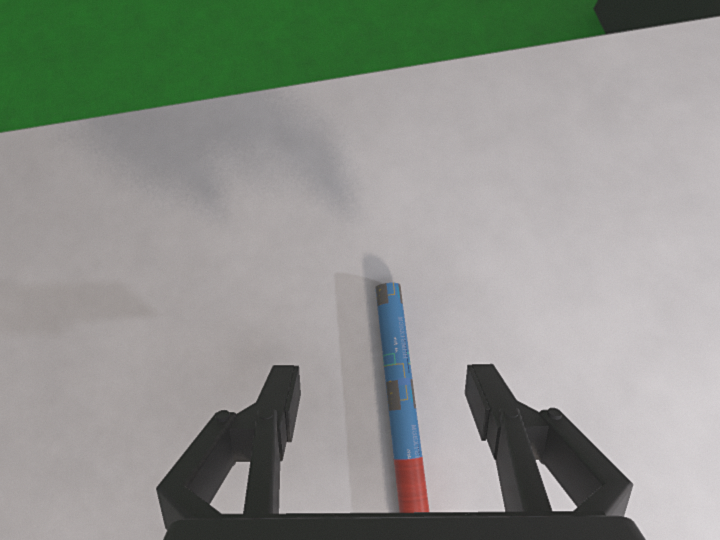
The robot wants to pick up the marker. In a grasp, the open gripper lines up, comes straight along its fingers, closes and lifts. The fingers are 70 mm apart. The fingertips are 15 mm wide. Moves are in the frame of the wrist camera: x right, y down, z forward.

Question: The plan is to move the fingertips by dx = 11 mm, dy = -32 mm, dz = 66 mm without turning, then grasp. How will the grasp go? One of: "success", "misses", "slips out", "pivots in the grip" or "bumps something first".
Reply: misses

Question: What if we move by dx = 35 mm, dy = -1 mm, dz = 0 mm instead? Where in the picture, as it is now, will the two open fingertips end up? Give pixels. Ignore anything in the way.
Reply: [382, 377] and [547, 376]

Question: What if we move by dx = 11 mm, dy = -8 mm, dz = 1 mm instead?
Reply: [327, 359] and [491, 358]

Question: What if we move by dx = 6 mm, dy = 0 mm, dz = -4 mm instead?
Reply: [314, 382] and [482, 380]

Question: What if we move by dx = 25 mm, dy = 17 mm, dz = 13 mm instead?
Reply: [360, 411] and [514, 409]
